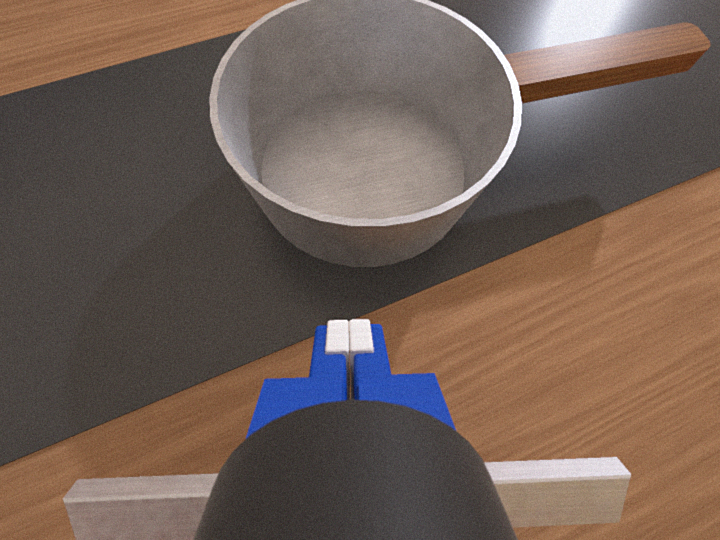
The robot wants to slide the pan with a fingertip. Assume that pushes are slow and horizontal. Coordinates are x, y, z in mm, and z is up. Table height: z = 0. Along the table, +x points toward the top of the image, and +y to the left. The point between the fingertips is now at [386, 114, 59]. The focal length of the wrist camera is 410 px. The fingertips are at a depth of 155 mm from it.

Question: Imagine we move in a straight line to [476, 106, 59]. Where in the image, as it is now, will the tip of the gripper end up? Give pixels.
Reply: [369, 155]

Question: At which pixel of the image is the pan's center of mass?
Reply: [375, 143]

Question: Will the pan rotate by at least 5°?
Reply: No

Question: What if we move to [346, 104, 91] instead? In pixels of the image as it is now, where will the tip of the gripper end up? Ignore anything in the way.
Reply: [387, 469]

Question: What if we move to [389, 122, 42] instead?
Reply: [331, 350]

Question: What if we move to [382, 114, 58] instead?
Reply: [349, 359]

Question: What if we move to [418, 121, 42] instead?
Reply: [334, 284]
